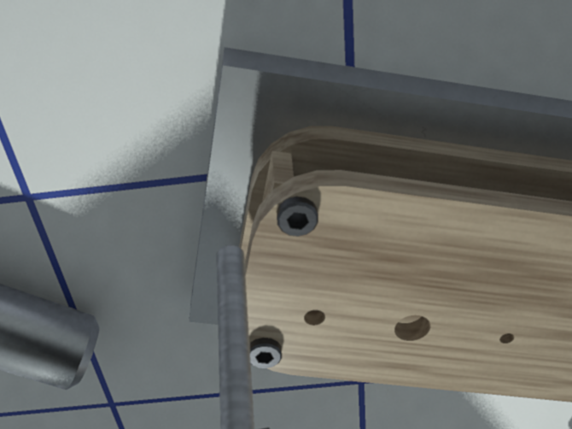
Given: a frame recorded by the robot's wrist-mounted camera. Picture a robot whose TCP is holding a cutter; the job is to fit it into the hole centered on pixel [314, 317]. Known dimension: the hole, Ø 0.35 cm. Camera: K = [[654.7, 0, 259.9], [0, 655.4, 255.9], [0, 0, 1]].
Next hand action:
Tilt the cutter's rear end 12 degrees toward the camera, pivoting on its leading end. Shift the cutter 11 mm right and 28 mm away from the camera. Then slide it straight in.
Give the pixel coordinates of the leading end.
x=230, y=252
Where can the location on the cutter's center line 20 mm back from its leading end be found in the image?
x=236, y=415
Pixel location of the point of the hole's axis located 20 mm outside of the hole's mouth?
x=326, y=418
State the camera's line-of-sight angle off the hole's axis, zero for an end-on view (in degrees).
44 degrees
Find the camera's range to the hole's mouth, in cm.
10.6 cm
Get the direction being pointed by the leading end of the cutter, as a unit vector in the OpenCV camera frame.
[-0.06, -0.77, 0.64]
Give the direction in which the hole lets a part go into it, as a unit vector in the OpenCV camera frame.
[-0.02, -0.62, 0.78]
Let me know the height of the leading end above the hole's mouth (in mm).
18 mm
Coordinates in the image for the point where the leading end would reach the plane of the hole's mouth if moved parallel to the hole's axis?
x=232, y=170
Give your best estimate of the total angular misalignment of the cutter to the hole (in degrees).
12 degrees
